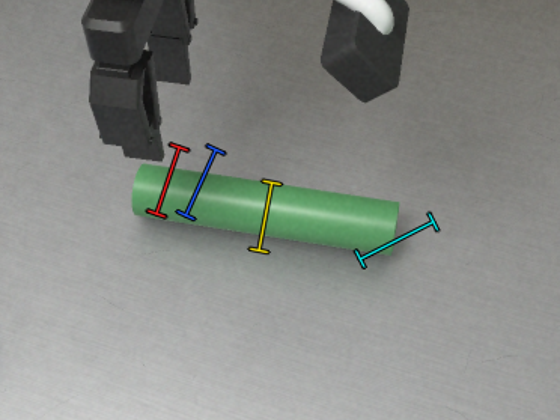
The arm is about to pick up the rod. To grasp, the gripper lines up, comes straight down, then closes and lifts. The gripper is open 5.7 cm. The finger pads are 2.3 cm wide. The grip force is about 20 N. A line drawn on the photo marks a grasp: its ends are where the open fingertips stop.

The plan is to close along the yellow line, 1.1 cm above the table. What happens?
It's held firmly, and lifts cleanly.
